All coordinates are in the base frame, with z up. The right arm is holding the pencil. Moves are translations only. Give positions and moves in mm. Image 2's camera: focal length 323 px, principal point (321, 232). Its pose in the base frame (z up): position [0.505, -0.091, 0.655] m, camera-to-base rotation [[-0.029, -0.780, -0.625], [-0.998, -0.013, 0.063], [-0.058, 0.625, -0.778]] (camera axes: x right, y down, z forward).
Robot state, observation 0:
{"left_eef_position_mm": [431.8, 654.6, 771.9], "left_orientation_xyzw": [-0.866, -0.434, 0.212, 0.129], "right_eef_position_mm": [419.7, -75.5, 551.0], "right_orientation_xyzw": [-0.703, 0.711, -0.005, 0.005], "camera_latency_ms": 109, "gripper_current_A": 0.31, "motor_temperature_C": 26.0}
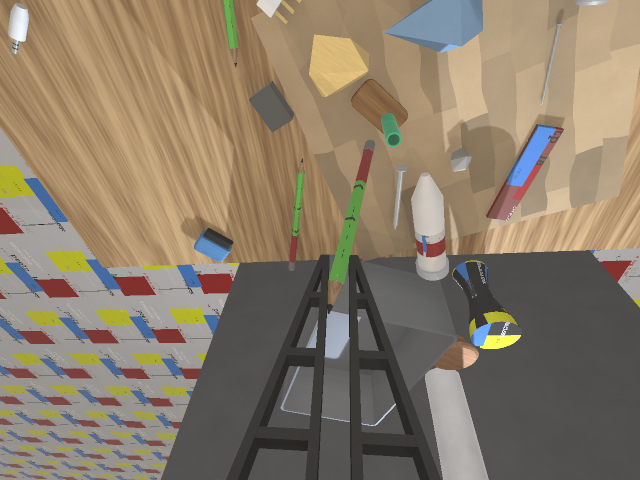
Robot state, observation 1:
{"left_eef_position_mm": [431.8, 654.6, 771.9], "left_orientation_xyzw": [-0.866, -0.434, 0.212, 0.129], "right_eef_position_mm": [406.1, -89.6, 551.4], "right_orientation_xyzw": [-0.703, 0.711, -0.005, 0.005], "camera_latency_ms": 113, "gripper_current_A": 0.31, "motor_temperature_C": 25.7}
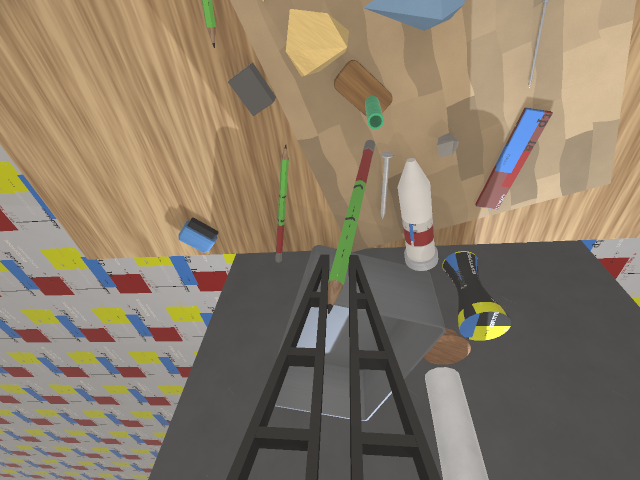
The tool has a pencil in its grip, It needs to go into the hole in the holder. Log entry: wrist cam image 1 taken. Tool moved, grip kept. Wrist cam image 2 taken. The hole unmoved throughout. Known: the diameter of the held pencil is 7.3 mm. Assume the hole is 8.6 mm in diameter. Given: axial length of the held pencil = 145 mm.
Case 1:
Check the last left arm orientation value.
[-0.866, -0.434, 0.212, 0.129]
